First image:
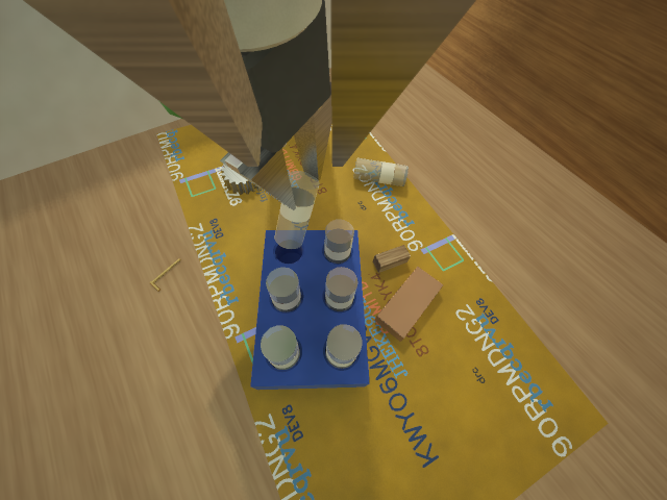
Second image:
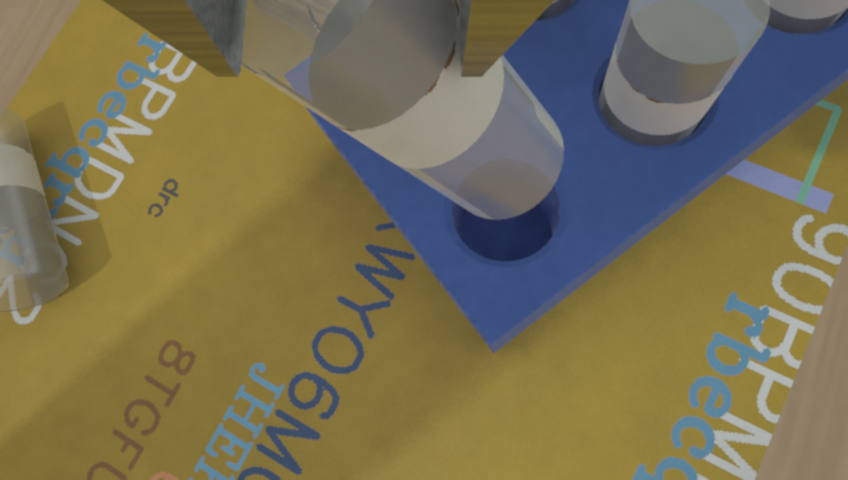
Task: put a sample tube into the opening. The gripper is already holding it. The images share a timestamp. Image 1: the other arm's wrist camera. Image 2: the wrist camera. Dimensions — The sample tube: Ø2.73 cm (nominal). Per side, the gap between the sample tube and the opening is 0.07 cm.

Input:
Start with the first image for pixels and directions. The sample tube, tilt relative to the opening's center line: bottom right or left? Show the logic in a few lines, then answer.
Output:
Bottom at (288,239)
50 mm back along its center line: (299,197)
If it were straight, that would be at (283,208)
The difference has a component of 17.9 px right
At about 1.2 px/mm, that's 17.9 / 1.2 = 14.9 mm
Its top leans asin(14.9 / 50) = 17° that way, so its bottom points left
Final answer: left
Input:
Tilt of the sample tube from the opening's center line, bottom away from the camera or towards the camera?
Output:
towards
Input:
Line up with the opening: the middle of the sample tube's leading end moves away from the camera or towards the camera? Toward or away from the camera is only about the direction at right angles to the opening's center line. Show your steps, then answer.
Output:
The first image: bottom at (288,239), opening at (288,250)
The second image: bottom at (505,162), opening at (505,206)
Let g be the gap along the axis, d the offset away from the first image's camera, and s the offset to the right in the first image
s ≈ 1.7 mm
In the first image it looks 10.1 mm out along the axis: 0.49 g + 0.87 d = 10.1
In the second image it looks 10.0 mm out along the axis: 0.3 g - 0.72 d + 0.62 s = 10.0
Solving: g = 24.5 mm, d = -2.2 mm
Final answer: away
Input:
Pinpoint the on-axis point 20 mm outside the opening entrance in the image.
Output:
(287,240)
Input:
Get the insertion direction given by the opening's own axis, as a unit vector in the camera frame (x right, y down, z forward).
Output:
[-0.04, 0.48, 0.87]
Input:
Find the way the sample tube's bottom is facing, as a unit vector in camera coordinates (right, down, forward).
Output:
[-0.28, 0.70, 0.65]
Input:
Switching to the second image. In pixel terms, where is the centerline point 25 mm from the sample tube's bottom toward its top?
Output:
(454,115)
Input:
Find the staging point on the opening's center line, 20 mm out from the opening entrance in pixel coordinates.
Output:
(505,180)
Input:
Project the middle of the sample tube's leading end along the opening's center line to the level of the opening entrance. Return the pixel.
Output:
(505,197)
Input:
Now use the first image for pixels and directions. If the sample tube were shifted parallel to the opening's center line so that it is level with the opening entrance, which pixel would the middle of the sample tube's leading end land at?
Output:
(290,252)
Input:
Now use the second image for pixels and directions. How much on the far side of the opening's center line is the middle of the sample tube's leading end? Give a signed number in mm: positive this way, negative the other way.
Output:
2.7
